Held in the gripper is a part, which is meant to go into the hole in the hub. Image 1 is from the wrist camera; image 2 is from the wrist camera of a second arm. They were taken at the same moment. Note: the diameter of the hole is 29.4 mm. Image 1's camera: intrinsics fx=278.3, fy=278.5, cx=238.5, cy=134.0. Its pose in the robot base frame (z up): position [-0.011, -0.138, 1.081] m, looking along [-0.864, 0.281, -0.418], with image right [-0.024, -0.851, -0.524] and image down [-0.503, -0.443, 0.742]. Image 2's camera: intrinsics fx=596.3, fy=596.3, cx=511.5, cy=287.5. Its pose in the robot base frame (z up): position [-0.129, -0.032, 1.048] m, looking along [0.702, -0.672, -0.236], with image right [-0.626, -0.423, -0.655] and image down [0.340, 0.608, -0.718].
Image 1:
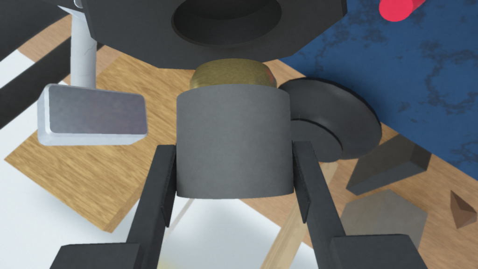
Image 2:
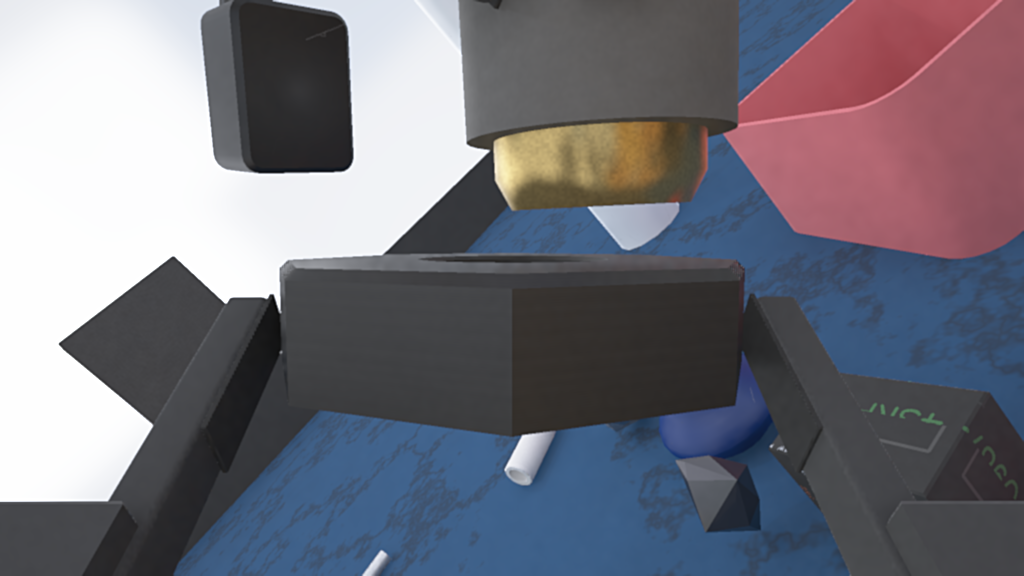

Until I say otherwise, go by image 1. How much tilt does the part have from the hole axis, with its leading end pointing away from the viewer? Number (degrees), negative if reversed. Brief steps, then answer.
If it were straight, the part would be seen about 71° from end-on
It's seen about 71° from end-on
Its back end leans 71 - 71 = 0°
Answer: 0
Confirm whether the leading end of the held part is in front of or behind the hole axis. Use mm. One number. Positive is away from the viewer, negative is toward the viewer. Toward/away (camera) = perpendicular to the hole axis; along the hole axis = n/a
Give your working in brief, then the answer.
Image 1: leading end at [232, 72], hole at [228, 23]
Image 2: leading end at [599, 206], hole at [512, 258]
Let g be the gap along the axis, d the offset away from image 1's camera, and s the offset to the right in image 1
s ≈ -0.1 mm
In image 1 it looks 15.3 mm out along the axis: 0.88 g + 0.48 d = 15.3
In image 2 it looks 12.3 mm across the axis (right is positive): 0.7 d + 0.72 s = 12.3
Solving: g = 7.7 mm, d = 17.7 mm
Answer: 17.7
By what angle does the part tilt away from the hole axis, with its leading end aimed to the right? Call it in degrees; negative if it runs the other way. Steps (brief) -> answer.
Leading end at [232, 72]
30 mm back along its center line: [234, 162]
If it were straight, that would be at [240, 162]
The difference has a component of 5.9 px to the left
At about 3.1 px/mm, that's 5.9 / 3.1 = 1.9 mm
Its back end leans asin(1.9 / 30) = 4° that way, so its leading end points to the right
Answer: 4
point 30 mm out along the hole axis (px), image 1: [238, 131]
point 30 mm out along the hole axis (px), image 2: [512, 70]
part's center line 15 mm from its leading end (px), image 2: [596, 97]
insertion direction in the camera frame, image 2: [0.00, 1.00, 0.09]
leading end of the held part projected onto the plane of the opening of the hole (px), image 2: [599, 261]
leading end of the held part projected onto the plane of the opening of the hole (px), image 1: [230, 50]
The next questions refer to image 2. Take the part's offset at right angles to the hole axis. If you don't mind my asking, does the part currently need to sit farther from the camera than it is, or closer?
farther
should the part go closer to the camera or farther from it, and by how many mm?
farther from the camera, 11.8 mm
